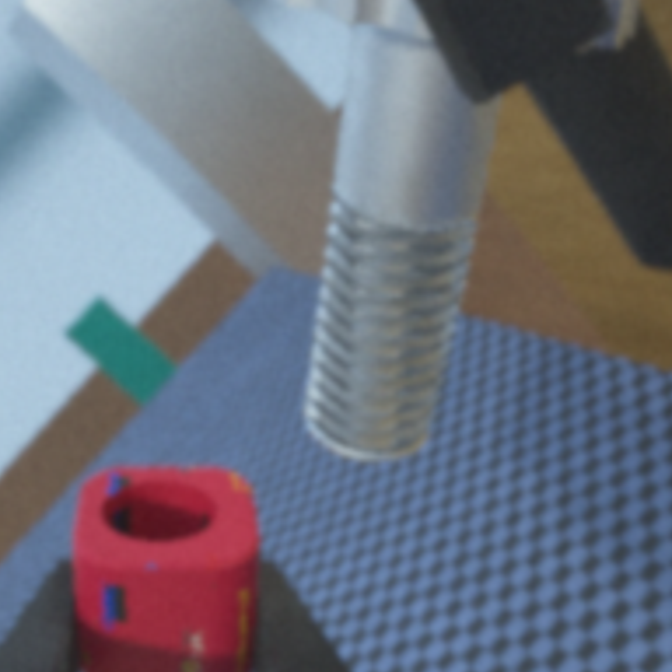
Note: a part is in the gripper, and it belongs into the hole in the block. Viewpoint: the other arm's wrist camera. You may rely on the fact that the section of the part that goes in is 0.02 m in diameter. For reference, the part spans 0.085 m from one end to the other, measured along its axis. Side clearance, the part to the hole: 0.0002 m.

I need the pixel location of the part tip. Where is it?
[367, 423]

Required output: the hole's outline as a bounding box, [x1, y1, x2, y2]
[100, 481, 217, 542]

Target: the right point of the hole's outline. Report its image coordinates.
[217, 513]

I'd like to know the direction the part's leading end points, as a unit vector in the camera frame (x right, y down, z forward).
[-0.02, 0.81, 0.58]

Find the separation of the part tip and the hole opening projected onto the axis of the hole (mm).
23.0

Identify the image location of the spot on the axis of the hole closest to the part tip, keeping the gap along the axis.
[158, 389]

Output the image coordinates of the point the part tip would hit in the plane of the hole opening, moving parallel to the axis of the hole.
[353, 548]

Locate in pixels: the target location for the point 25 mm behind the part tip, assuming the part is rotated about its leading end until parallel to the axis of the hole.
[380, 265]

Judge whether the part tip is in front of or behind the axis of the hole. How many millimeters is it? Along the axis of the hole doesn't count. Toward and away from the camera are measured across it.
9.1 mm in front

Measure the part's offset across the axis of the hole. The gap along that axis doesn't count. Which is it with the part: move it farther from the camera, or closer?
Move it farther from the camera, 9.1 mm.

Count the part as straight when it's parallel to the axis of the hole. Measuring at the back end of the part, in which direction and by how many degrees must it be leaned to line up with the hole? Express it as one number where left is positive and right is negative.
+3°

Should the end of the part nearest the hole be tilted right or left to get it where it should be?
right

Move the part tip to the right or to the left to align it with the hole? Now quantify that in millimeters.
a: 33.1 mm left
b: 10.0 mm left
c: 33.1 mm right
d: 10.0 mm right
a

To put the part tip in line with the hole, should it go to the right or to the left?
Left

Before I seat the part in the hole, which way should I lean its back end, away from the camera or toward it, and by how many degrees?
Away from the camera, by 13 degrees.
